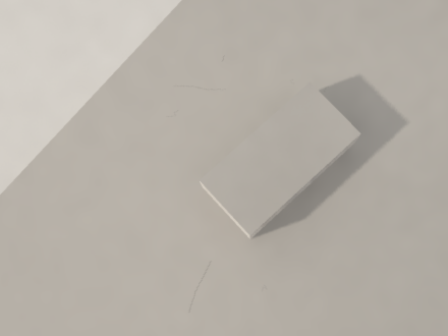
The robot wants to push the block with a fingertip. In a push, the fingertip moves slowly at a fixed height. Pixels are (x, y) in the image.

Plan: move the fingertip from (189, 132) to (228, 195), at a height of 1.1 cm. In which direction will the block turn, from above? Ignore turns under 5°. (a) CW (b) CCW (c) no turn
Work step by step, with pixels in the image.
In the image, it goes mostly down.
The center of mass is at (279, 161).
The push's line passes left of the center of mass.
Pushing down, left of the center of mass, turns it counterclockwise.
Answer: b
